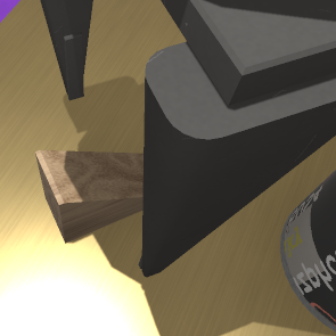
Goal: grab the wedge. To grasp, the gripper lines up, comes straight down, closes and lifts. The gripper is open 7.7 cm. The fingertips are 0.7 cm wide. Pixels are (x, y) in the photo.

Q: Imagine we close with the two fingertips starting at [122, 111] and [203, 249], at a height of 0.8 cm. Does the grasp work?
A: No
